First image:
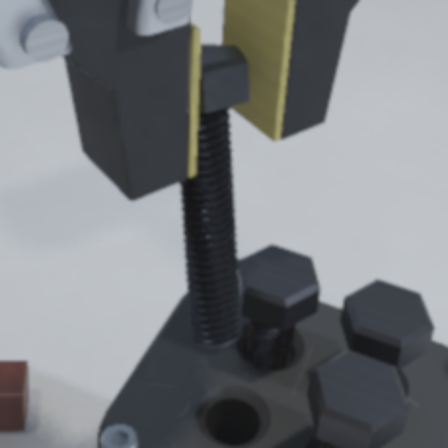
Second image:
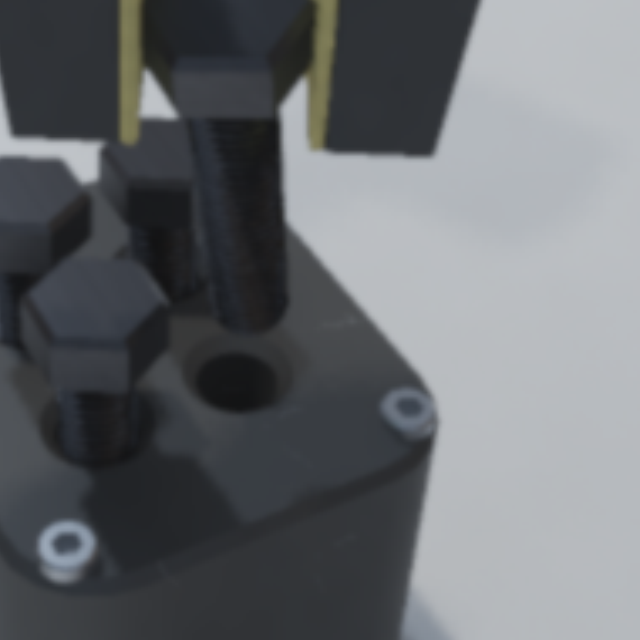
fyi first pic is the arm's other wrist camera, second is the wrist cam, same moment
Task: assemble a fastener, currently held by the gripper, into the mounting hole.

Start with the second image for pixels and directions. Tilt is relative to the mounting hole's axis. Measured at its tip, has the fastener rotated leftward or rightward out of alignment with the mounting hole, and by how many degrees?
Rightward, 4°
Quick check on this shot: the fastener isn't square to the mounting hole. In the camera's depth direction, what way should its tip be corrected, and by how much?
Toward the camera, 16°
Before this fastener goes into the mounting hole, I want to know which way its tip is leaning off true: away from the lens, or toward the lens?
Away from the lens
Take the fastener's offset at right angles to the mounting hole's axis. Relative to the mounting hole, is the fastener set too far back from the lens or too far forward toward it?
Too far forward toward the lens, 4.8 mm.
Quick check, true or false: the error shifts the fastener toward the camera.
True
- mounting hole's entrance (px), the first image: (233, 415)
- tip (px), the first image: (216, 334)
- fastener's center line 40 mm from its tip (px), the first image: (200, 81)
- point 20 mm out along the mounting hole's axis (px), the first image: (241, 329)
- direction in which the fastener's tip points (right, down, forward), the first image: [0.06, 0.94, 0.33]
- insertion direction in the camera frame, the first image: [-0.03, 0.81, 0.58]
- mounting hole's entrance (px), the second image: (237, 372)
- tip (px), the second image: (249, 302)
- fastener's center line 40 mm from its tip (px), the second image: (227, 34)
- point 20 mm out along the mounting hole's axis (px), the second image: (246, 228)
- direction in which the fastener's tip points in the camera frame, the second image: [0.06, 0.62, 0.78]
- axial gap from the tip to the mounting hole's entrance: 14.7 mm
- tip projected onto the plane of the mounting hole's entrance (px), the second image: (242, 406)
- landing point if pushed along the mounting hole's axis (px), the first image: (212, 396)
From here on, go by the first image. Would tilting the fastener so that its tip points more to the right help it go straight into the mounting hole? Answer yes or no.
no
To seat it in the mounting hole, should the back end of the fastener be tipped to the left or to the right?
right
